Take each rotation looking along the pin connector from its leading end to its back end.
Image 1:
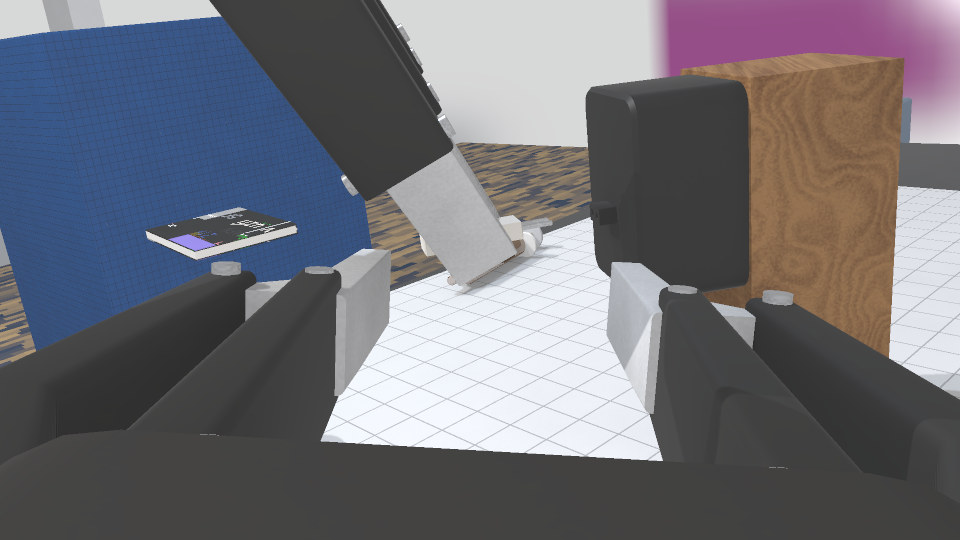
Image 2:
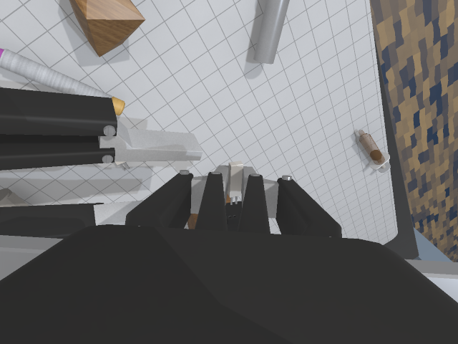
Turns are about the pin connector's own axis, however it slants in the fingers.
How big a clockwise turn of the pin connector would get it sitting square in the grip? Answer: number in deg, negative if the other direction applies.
-21.1
